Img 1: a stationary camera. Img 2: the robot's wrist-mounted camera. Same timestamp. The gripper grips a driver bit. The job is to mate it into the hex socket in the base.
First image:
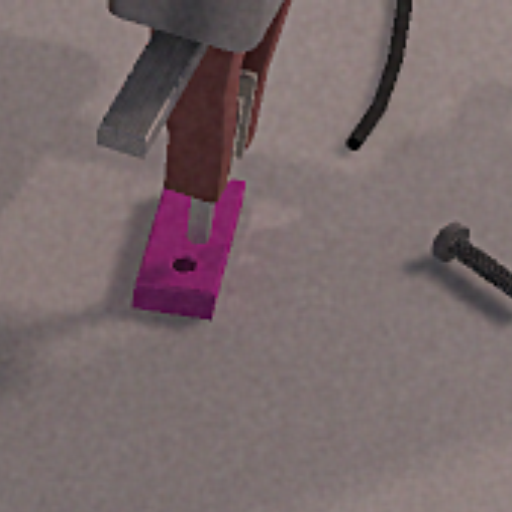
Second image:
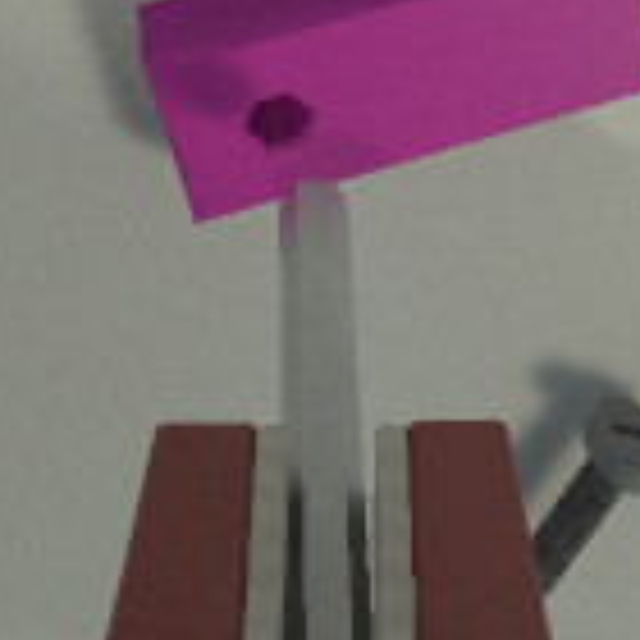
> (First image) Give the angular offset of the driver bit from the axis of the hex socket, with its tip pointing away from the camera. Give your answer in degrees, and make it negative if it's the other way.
+7
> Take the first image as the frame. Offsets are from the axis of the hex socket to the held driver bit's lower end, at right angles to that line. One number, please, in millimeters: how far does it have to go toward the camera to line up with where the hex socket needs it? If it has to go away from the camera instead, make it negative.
+1 mm
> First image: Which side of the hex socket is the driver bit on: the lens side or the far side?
the far side
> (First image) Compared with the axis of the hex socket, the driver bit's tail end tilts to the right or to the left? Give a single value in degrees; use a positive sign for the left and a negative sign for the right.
+1
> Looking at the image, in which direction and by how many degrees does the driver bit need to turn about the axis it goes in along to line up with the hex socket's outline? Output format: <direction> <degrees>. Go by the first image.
counterclockwise 13
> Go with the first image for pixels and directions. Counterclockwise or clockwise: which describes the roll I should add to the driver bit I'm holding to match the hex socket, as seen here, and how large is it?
Counterclockwise, 13°.
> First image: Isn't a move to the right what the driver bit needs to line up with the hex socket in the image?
No
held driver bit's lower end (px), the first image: [198, 237]
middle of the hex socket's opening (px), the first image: [183, 263]
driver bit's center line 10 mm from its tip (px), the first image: [202, 207]
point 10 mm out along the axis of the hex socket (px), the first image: [188, 230]
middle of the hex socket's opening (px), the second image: [277, 124]
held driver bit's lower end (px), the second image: [313, 198]
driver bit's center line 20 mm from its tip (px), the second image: [320, 419]
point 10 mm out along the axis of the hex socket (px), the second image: [293, 213]
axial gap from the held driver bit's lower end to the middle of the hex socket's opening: 7 mm
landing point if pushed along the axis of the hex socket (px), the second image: [302, 138]
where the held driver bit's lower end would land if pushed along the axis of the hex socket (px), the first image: [194, 260]
